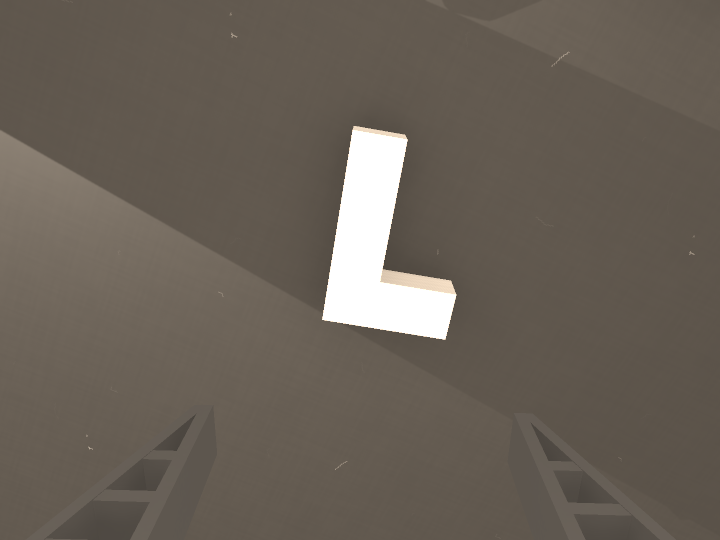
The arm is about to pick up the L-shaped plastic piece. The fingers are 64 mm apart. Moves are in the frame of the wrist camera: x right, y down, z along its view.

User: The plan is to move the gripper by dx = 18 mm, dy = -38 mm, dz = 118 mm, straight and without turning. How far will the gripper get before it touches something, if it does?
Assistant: All the way

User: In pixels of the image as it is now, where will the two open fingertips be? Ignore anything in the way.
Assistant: [327, 263] and [477, 266]

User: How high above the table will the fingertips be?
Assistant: 26 mm
